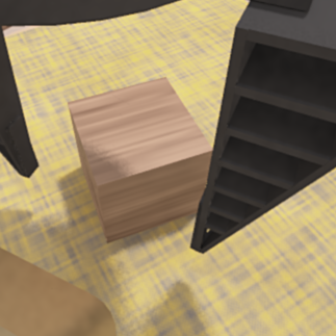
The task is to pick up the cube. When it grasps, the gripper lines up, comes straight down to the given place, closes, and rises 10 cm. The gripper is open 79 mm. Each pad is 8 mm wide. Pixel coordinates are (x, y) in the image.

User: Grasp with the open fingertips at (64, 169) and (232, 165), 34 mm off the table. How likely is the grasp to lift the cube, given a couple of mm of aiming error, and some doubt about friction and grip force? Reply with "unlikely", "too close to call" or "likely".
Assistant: likely
